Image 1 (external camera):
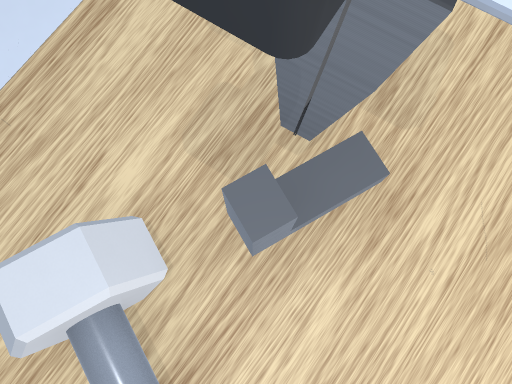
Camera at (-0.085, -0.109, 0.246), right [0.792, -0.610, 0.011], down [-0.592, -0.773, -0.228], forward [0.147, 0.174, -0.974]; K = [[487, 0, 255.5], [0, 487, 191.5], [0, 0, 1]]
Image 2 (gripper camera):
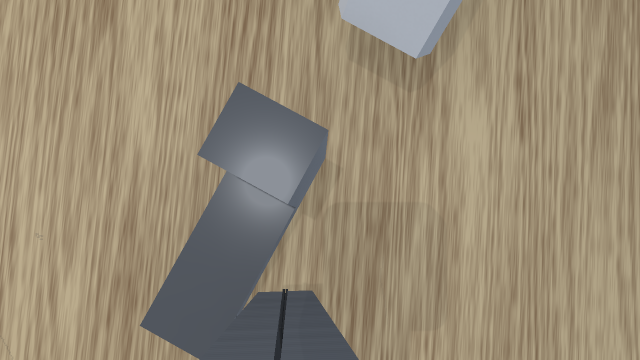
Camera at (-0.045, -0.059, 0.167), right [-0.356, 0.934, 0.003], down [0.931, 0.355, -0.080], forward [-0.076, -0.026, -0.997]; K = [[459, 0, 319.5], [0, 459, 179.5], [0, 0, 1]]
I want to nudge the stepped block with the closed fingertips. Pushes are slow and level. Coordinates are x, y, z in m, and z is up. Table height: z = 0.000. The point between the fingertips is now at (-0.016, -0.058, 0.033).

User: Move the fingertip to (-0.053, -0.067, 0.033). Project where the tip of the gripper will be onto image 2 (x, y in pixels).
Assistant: (302, 181)

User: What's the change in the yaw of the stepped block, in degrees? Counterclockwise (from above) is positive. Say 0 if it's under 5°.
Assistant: 18

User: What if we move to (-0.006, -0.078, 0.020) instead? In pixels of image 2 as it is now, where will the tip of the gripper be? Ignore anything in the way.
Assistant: (218, 310)

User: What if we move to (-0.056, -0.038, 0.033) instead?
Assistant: (398, 208)
